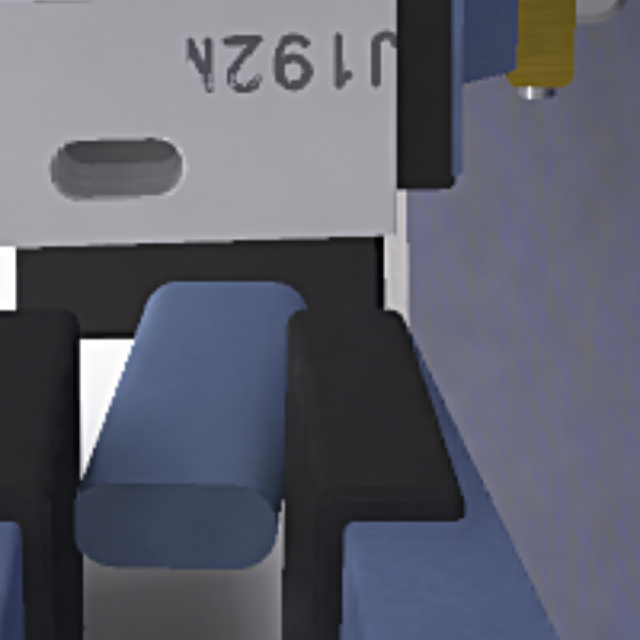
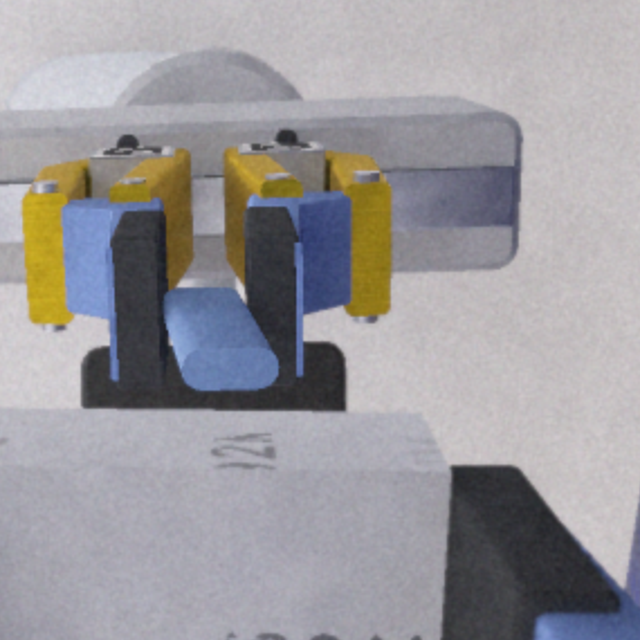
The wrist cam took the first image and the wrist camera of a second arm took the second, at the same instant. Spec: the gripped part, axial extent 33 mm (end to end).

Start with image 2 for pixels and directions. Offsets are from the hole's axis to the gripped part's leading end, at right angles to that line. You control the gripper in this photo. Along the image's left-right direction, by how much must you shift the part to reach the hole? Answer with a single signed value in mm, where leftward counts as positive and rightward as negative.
+9.2 mm

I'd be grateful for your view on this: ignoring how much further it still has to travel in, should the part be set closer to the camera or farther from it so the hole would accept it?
farther

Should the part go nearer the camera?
No

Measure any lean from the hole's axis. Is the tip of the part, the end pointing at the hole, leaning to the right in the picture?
Yes

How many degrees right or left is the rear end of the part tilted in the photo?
6° left.

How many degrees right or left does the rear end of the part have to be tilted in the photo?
6° right.
